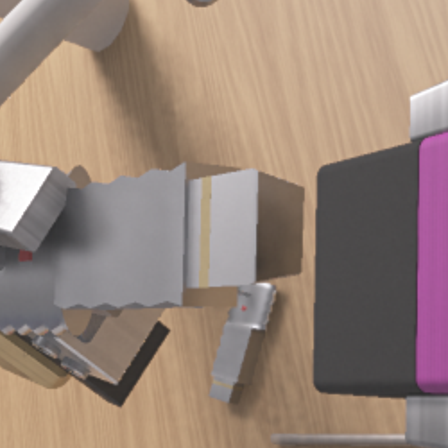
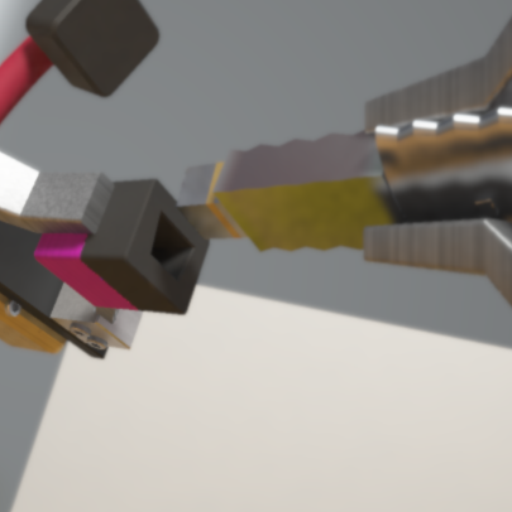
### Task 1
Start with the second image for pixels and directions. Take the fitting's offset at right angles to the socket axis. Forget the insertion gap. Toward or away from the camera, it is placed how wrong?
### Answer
Too much toward the camera

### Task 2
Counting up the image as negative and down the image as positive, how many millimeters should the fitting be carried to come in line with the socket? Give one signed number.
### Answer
+8 mm

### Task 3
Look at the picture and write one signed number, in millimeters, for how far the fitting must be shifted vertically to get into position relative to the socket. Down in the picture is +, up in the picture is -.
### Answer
+8 mm

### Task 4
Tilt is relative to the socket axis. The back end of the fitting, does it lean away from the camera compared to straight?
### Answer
No

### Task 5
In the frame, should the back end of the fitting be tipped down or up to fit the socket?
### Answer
down

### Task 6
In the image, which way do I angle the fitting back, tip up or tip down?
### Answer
Tip up

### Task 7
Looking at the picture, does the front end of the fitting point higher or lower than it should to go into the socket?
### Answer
lower

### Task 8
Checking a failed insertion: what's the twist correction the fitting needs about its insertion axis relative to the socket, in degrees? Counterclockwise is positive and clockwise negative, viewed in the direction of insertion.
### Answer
4°
